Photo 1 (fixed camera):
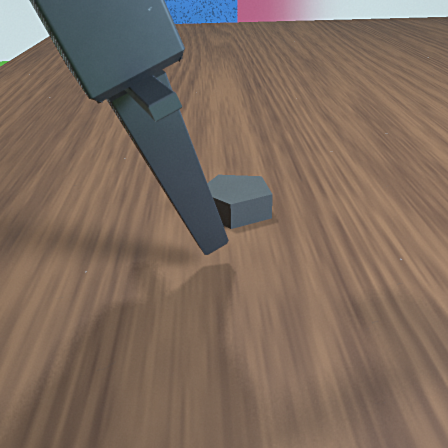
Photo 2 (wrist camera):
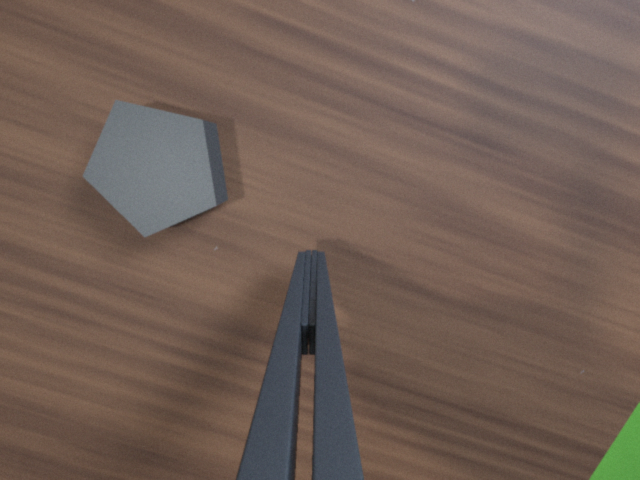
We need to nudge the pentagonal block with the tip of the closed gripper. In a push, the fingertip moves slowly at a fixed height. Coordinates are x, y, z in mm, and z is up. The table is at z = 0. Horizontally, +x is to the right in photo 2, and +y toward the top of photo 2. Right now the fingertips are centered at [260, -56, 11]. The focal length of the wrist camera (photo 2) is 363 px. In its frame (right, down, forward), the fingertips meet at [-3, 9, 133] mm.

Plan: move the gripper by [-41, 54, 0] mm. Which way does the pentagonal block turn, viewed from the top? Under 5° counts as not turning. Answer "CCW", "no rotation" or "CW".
CCW
